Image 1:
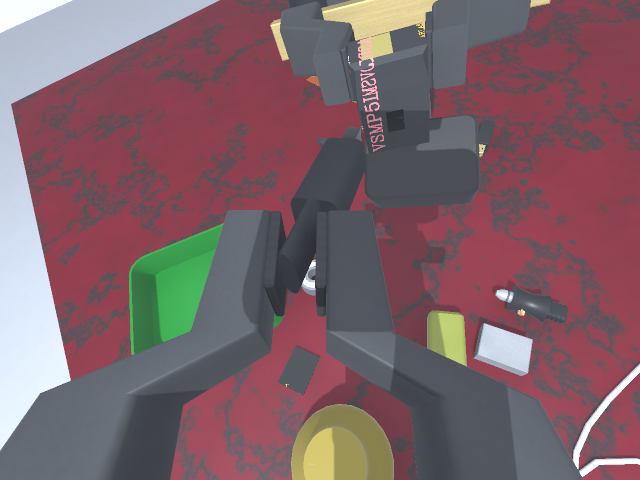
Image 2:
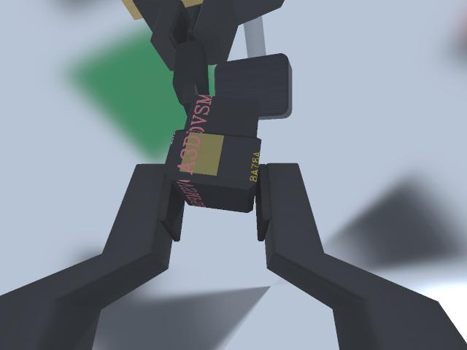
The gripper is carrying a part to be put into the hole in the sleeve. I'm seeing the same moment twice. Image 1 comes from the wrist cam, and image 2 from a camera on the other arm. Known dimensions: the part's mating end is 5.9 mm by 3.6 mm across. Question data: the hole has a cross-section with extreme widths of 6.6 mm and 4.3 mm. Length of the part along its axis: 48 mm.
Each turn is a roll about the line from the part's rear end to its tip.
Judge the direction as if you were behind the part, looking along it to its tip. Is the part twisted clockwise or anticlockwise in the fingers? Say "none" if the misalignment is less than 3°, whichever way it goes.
Anticlockwise
